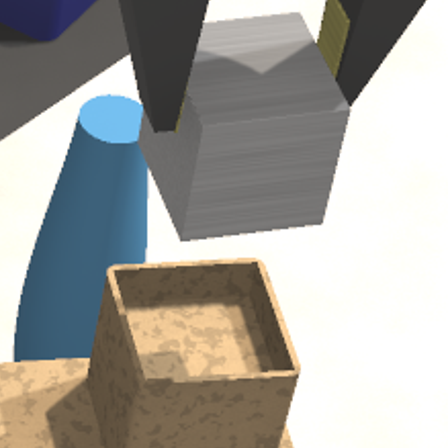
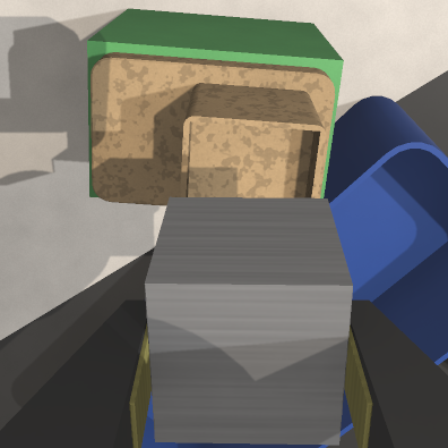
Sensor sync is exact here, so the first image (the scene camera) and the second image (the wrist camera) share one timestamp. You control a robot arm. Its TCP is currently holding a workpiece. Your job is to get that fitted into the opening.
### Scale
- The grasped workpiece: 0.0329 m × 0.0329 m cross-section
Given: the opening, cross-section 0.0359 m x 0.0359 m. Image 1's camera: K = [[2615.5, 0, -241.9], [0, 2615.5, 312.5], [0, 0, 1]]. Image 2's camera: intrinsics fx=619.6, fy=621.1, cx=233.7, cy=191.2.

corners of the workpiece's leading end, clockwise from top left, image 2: (169, 196), (327, 197), (318, 330), (175, 328)
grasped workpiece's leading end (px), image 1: (228, 183)
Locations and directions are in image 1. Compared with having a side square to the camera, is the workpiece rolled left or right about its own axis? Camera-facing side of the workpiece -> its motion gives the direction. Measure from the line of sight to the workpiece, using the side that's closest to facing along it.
right
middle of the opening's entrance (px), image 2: (249, 186)
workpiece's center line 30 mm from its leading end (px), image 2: (247, 353)
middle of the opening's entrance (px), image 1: (202, 319)
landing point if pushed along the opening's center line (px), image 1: (196, 320)
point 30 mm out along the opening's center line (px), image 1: (223, 228)
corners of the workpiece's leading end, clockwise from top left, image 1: (137, 143), (274, 126), (322, 224), (180, 242)
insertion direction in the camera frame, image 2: [0.00, -0.39, 0.92]
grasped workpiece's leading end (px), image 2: (247, 266)
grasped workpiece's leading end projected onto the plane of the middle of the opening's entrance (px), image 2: (244, 187)
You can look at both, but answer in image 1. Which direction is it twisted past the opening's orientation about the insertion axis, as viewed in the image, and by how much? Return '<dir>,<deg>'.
counterclockwise,4
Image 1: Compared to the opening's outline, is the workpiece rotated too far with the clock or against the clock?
against
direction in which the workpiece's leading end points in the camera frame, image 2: [0.02, -0.39, 0.92]
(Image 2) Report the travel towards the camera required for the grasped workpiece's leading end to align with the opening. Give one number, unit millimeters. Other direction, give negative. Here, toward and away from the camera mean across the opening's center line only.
0
